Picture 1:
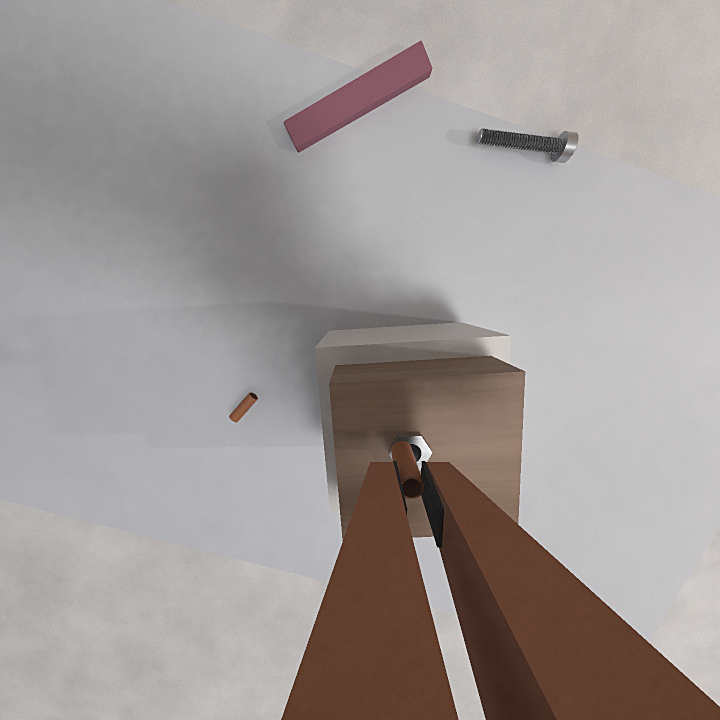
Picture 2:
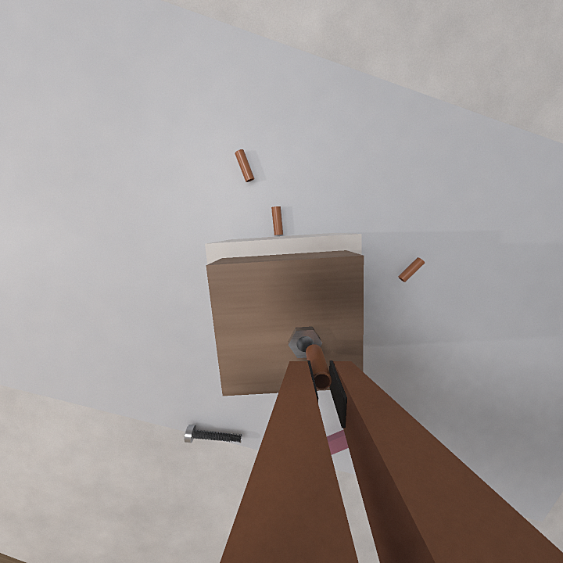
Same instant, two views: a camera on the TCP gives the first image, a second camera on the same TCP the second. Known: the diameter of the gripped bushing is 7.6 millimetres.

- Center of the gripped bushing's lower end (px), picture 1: (401, 450)
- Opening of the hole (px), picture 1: (410, 453)
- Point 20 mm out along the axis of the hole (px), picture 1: (420, 485)
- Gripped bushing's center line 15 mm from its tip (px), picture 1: (407, 473)
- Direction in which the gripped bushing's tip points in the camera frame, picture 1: [0.00, -0.20, 0.98]
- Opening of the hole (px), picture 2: (305, 344)
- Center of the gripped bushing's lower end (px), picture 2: (313, 351)
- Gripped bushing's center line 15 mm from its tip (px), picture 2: (318, 369)
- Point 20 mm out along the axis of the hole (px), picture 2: (310, 367)
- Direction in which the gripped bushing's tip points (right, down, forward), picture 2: [0.00, -0.20, 0.98]
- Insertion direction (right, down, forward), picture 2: [0.00, -0.20, 0.98]
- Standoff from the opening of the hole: 2.5 mm
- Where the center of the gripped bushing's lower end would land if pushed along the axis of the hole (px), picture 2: (313, 349)
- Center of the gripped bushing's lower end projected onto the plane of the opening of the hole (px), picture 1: (400, 447)
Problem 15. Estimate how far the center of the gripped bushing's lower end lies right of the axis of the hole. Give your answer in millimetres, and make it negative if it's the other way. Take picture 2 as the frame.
3.1
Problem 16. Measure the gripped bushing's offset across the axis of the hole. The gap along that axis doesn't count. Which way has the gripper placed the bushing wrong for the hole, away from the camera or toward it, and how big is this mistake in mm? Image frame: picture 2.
Away from the camera, 3.5 mm.
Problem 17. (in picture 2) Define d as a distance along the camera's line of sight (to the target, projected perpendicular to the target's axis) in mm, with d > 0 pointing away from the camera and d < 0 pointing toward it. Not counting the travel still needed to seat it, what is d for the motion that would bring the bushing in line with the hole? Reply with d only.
-3.5
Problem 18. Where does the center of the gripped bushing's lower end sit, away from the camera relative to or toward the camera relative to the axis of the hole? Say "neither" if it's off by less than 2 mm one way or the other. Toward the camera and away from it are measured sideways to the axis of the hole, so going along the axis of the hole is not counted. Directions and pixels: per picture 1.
Toward
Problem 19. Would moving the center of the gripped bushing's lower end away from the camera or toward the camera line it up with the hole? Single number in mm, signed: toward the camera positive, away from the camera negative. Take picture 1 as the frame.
-3.7
